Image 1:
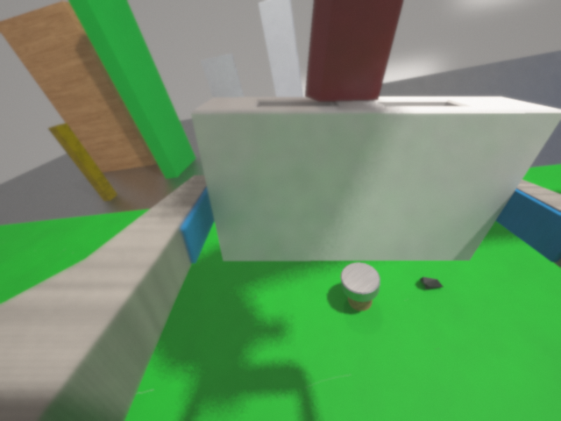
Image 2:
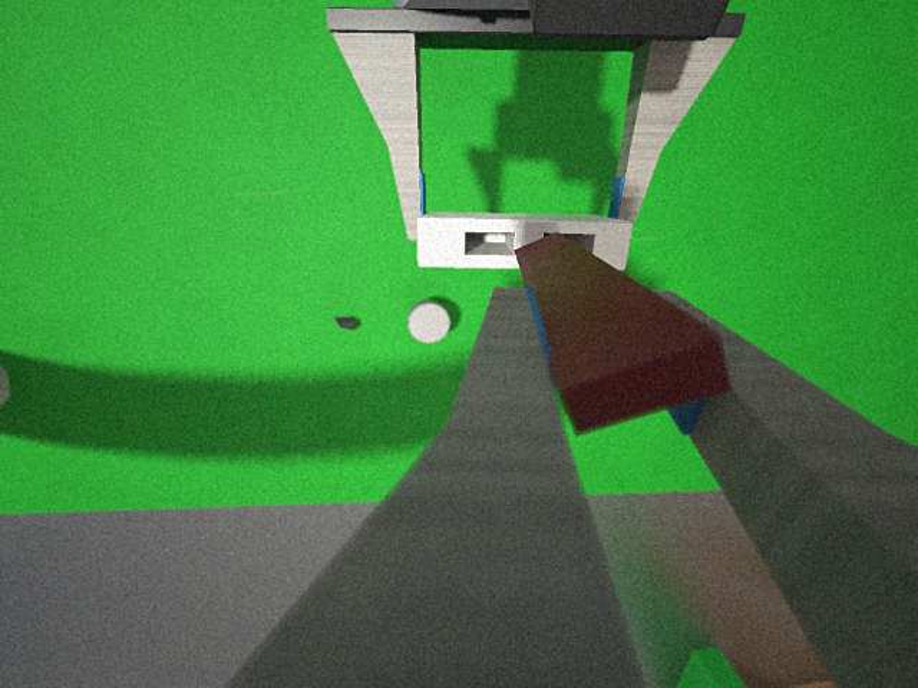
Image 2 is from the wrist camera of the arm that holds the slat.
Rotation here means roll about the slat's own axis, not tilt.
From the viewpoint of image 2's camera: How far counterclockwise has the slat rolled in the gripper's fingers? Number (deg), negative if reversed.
24
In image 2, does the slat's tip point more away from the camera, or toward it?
Away
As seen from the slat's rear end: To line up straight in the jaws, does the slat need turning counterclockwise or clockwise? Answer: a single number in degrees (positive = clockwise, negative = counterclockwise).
24
